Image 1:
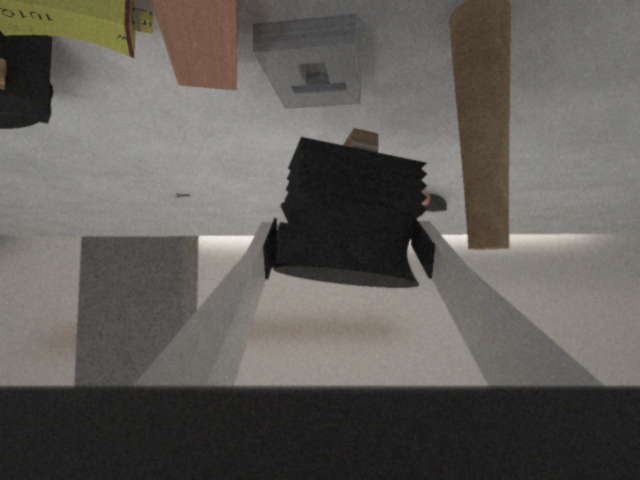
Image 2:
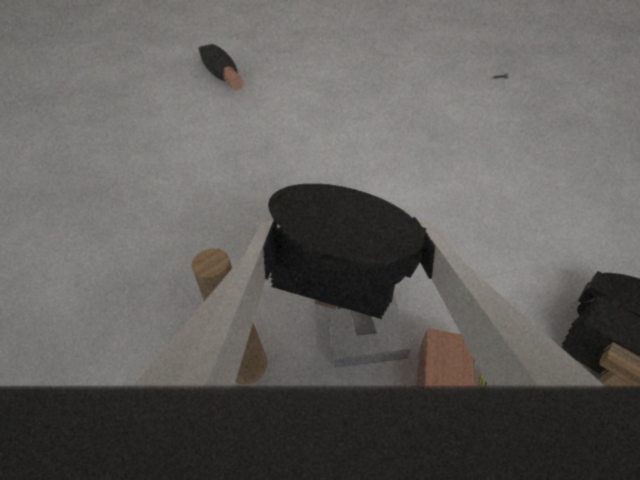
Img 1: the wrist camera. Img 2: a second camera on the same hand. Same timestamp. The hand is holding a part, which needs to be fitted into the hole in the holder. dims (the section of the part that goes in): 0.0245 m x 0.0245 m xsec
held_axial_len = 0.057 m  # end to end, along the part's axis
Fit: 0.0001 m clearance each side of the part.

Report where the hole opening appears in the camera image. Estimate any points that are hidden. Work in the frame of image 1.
(316, 79)
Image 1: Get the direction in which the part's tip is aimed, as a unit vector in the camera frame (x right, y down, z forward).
[0.08, -0.96, 0.27]
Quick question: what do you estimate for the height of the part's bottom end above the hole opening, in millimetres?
29.6
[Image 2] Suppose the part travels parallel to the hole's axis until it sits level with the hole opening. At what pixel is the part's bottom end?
(331, 316)
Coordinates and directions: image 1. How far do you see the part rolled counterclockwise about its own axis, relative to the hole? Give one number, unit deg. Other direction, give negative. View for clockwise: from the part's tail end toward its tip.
-23
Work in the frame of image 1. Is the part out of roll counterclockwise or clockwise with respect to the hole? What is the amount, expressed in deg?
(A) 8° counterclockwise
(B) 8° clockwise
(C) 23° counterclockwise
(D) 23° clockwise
D
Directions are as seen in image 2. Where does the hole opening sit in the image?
(361, 313)
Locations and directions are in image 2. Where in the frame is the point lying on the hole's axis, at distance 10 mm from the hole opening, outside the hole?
(362, 304)
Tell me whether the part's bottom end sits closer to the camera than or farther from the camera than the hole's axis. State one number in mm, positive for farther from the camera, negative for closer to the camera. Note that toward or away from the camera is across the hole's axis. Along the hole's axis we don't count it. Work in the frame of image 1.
-0.9
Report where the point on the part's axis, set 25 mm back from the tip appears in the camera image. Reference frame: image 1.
(352, 199)
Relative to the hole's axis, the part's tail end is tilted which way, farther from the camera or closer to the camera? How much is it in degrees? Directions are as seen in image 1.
11° closer
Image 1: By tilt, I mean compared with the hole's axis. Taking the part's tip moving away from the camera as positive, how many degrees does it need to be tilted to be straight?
-11°
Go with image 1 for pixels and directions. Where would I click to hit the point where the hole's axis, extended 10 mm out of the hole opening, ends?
(316, 101)
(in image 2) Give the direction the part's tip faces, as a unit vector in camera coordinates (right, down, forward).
[-0.06, 0.51, 0.86]
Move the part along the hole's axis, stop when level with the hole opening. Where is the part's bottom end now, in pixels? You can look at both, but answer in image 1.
(355, 77)
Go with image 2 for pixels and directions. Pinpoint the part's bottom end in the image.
(331, 284)
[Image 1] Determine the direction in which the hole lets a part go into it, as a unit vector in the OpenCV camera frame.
[0.00, -1.00, 0.08]
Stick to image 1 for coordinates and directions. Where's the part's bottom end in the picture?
(355, 144)
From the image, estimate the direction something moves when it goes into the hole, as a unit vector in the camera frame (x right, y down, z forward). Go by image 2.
[0.01, 0.67, 0.75]
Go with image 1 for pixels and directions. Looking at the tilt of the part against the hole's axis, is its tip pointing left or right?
Right
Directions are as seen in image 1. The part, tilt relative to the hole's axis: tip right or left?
Right
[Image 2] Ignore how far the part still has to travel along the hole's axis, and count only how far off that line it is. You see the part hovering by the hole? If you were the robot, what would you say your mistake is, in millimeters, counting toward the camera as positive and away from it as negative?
+3.0 mm
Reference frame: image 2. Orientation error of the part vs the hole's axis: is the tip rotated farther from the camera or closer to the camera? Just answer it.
Farther
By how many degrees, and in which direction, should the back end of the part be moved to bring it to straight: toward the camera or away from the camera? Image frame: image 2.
11°, away from the camera
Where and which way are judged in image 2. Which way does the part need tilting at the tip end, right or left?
Right
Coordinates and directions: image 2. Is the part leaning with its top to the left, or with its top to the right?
Top to the right
